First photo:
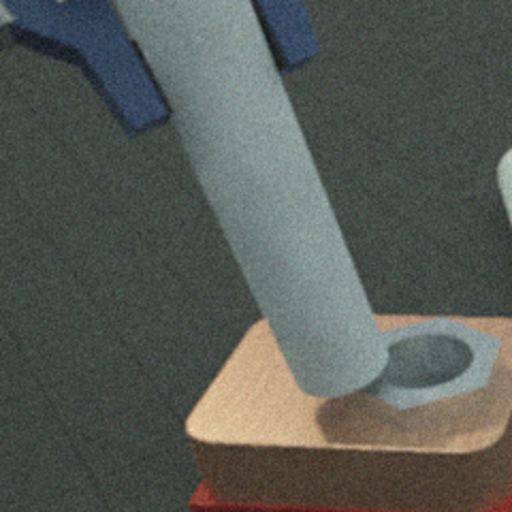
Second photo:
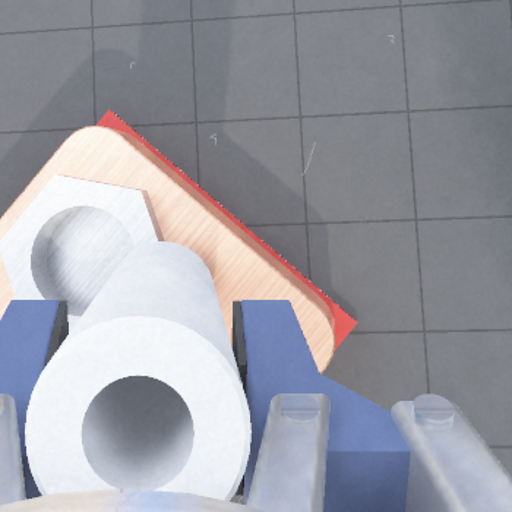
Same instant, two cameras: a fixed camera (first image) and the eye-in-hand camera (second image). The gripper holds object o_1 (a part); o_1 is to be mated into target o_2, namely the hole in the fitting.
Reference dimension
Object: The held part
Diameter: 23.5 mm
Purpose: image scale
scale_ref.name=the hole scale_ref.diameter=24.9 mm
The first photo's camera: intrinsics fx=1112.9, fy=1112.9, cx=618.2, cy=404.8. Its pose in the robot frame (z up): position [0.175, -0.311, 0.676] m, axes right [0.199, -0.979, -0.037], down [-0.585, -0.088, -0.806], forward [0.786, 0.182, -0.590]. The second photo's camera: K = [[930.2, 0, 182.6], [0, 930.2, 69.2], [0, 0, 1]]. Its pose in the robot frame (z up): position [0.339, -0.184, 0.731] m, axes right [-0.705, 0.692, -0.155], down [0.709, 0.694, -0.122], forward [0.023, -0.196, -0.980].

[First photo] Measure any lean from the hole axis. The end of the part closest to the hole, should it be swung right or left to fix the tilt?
It should be swung left.
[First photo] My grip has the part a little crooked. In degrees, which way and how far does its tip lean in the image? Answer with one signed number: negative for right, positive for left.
-8.7°
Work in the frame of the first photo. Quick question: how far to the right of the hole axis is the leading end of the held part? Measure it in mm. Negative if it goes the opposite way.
-20
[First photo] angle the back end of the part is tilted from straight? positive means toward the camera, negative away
+2.2°
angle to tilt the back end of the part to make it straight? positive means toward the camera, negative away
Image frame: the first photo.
-2.2°
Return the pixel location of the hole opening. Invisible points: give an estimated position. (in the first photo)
(423, 360)
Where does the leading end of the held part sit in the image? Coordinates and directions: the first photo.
(341, 366)
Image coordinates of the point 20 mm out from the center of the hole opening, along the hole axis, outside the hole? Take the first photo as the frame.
(412, 291)
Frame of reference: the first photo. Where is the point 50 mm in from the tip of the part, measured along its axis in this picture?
(265, 190)
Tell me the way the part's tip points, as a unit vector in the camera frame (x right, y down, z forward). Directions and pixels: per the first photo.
[0.17, 0.75, 0.64]
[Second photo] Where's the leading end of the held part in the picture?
(162, 294)
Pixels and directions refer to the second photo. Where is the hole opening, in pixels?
(83, 260)
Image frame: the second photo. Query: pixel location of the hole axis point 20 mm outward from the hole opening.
(57, 268)
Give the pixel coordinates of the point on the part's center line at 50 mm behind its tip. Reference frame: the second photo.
(155, 332)
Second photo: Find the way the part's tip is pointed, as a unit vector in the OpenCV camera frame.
[0.00, 0.11, 0.99]
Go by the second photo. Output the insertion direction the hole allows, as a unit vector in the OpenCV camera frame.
[0.16, 0.12, 0.98]
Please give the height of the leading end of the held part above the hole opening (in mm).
2 mm
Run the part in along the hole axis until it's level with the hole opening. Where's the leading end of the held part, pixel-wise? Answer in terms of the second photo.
(163, 293)
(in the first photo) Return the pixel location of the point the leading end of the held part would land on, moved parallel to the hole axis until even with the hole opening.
(343, 373)
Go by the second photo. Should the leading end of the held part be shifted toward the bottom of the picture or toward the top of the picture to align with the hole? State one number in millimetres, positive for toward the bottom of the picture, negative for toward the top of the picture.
-7
